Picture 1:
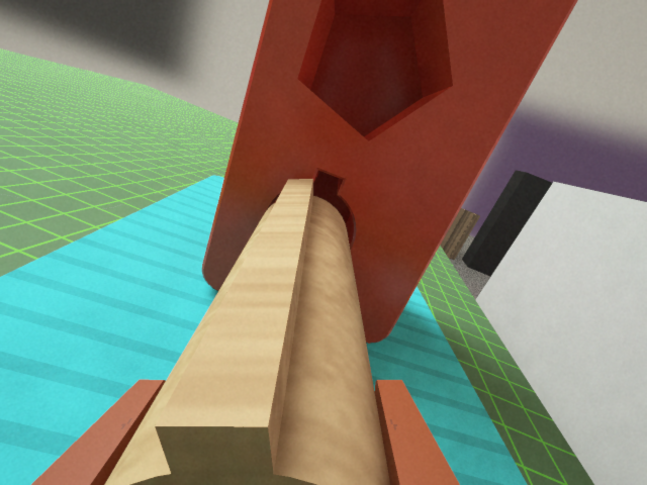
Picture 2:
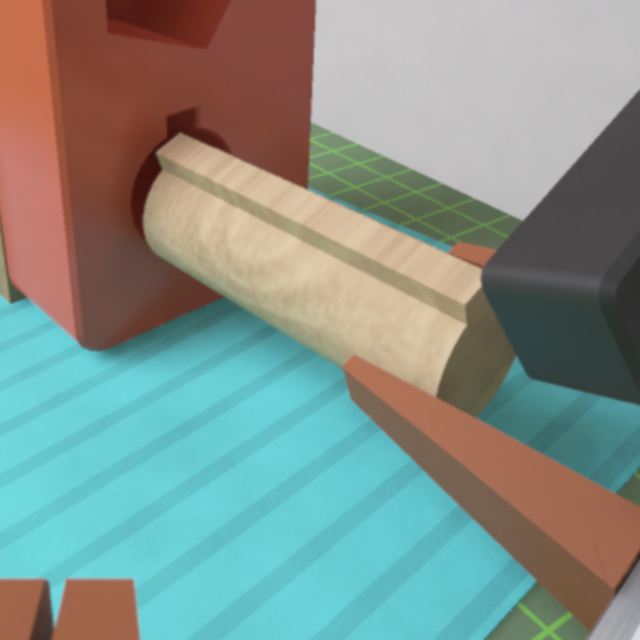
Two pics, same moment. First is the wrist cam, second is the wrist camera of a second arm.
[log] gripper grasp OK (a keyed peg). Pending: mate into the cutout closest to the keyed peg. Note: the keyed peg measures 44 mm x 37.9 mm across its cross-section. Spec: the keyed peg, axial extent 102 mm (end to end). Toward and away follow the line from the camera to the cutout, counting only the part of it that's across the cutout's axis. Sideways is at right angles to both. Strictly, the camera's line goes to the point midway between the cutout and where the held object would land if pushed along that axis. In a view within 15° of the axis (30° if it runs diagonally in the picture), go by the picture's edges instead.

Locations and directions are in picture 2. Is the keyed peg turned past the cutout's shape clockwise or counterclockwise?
counterclockwise
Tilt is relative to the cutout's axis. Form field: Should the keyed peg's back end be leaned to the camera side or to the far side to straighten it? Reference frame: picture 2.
The back end should be leaned 4° to the camera side.
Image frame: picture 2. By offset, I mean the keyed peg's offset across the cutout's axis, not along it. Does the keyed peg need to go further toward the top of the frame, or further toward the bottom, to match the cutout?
Further toward the top
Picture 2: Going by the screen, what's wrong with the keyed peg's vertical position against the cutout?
It's low
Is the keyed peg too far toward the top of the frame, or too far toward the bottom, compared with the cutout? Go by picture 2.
Too far toward the bottom
